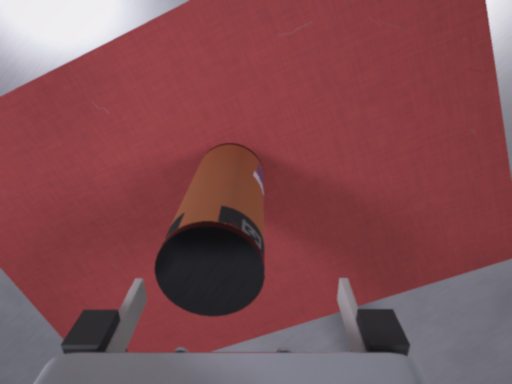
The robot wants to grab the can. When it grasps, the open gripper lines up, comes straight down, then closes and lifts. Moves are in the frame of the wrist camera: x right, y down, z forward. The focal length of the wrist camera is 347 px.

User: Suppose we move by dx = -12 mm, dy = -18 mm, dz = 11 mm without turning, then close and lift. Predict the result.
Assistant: It's held firmly, and lifts cleanly.
